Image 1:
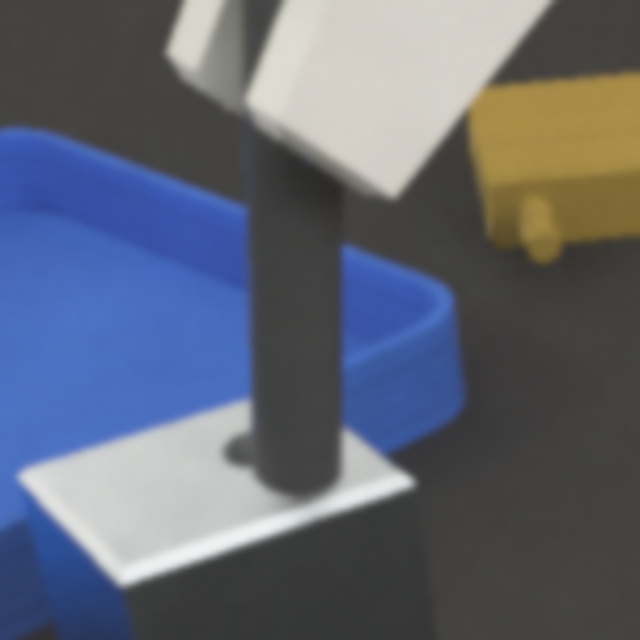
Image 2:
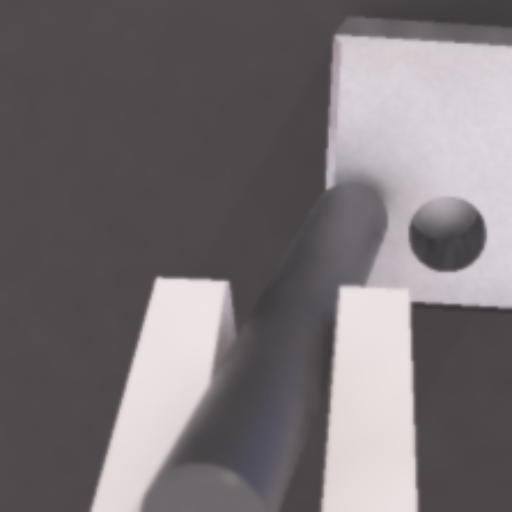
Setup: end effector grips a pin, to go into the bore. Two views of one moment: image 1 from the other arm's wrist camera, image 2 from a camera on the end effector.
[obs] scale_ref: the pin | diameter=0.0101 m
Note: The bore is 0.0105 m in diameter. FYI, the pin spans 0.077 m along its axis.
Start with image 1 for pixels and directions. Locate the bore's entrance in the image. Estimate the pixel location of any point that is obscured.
[265, 447]
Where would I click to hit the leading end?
[297, 477]
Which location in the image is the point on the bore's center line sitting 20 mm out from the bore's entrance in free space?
[236, 285]
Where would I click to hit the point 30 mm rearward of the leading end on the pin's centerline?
[295, 223]
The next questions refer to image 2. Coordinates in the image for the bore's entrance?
[447, 234]
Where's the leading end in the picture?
[350, 218]
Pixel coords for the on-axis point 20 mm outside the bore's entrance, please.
[452, 271]
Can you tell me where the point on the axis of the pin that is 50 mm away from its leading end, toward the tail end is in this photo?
[273, 378]
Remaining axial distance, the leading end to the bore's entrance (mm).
2.3 mm
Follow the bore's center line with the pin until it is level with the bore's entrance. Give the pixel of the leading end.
[351, 214]
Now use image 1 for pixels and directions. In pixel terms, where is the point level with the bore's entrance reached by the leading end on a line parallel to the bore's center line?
[300, 495]
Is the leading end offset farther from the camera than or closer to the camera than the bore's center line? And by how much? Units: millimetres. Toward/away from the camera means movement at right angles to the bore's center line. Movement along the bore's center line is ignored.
Closer, 12.8 mm
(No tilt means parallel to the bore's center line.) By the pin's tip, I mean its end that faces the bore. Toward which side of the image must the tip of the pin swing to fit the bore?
Right
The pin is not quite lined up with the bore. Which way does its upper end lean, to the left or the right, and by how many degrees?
To the right, 8°
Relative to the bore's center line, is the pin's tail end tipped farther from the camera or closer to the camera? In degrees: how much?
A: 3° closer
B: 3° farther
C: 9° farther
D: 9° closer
A
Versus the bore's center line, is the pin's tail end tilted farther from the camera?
No
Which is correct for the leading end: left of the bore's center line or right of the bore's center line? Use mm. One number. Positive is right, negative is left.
3.0
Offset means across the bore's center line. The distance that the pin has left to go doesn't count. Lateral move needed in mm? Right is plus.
-3.0 mm
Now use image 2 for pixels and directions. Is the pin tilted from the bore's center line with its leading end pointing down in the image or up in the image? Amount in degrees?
Up, 6°
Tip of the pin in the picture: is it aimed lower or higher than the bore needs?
higher
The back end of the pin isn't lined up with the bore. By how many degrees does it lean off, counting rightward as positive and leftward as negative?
-6°
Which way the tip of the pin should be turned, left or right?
It should be turned to the left.
